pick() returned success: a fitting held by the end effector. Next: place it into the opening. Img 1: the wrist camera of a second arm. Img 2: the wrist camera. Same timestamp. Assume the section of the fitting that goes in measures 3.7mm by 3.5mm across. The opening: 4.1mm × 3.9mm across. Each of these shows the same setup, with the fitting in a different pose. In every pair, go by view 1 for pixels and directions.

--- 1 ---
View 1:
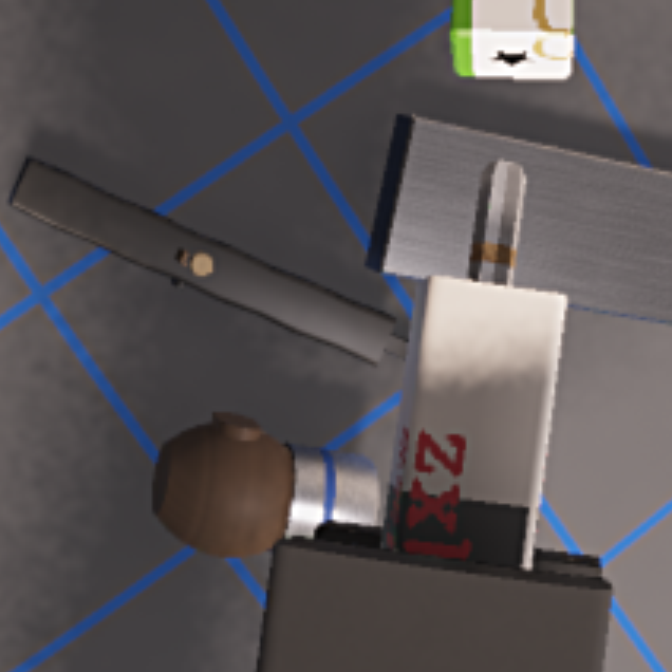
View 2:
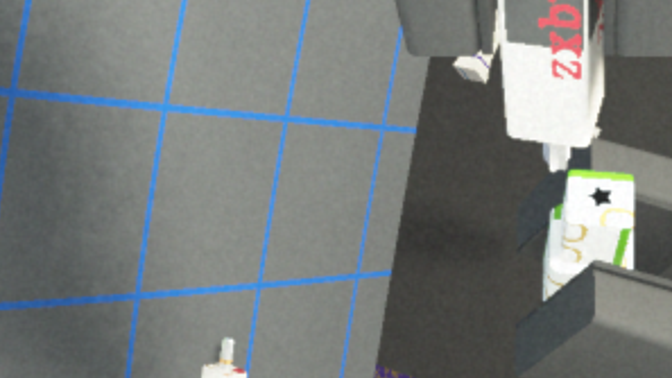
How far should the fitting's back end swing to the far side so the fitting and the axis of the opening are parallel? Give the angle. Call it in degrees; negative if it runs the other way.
-7

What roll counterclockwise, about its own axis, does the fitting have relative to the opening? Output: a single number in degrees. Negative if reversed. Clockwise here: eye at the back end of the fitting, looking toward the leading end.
-11

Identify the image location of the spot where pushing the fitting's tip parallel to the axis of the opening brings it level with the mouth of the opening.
(509, 86)

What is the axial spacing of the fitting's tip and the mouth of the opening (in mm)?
6.5

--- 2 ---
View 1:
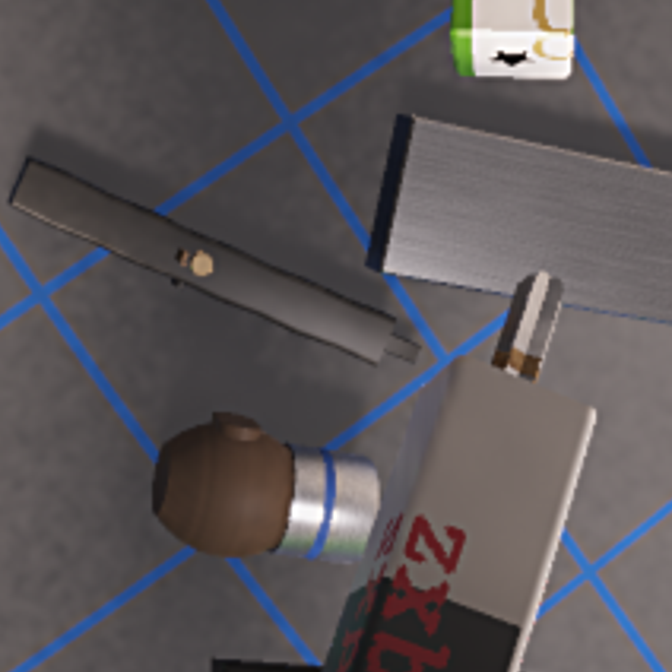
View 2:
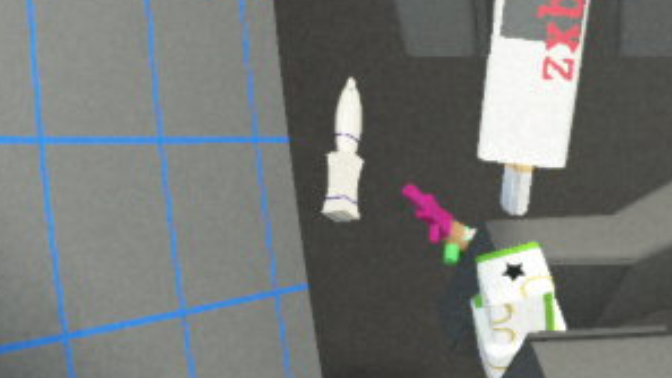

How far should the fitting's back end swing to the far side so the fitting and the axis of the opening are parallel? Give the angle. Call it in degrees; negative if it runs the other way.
14

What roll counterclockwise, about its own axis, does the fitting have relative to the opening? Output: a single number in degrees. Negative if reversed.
-18

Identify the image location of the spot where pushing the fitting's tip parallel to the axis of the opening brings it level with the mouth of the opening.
(551, 58)

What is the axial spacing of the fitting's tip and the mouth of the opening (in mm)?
17.5

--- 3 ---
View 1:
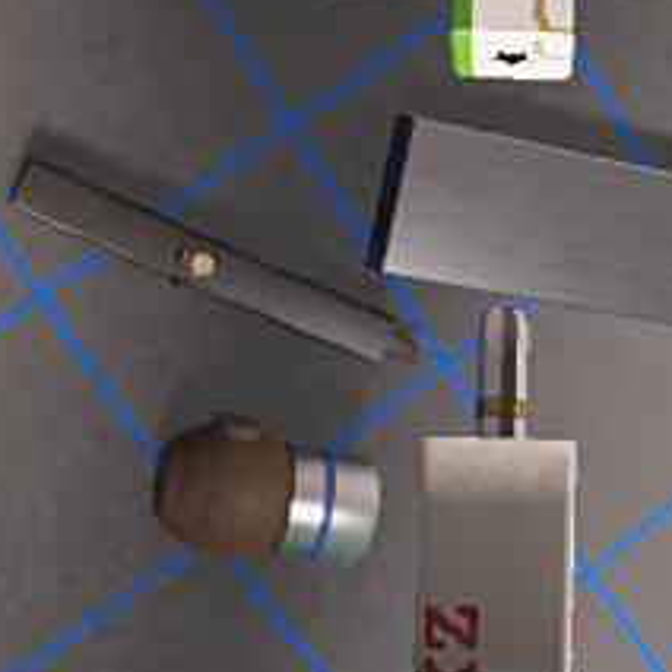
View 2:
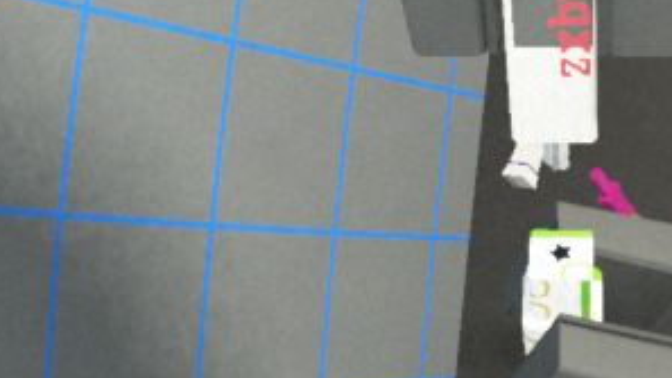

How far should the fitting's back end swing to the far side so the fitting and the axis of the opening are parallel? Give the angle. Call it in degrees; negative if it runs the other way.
0

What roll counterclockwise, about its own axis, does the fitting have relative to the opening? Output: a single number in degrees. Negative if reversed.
0

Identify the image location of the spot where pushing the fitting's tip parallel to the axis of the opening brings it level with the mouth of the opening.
(511, 58)

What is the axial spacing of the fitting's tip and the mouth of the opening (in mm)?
19.9
